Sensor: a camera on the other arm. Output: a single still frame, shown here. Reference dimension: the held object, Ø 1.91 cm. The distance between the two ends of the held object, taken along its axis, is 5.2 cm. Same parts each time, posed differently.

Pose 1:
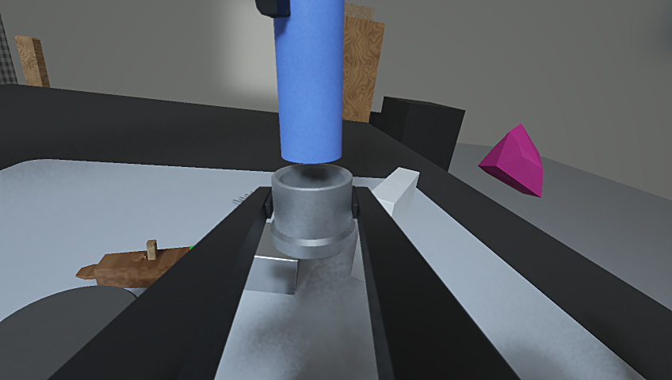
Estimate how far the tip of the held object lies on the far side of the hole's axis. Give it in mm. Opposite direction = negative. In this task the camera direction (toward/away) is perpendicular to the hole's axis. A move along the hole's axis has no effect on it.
0.0
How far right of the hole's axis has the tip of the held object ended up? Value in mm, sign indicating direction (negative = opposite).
0.0
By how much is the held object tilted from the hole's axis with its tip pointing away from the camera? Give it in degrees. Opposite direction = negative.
0
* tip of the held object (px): (311, 154)
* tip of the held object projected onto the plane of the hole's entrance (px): (312, 174)

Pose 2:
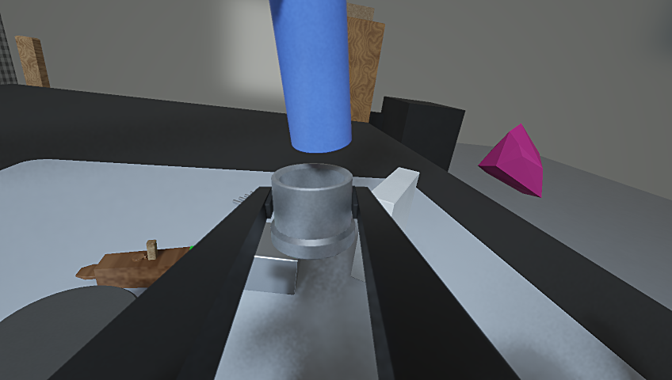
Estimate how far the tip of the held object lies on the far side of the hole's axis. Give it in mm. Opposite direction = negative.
+1.0
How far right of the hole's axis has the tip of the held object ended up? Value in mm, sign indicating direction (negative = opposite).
+3.2
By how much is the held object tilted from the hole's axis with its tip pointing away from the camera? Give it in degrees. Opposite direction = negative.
+10
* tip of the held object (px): (321, 139)
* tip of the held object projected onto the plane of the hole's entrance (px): (322, 173)
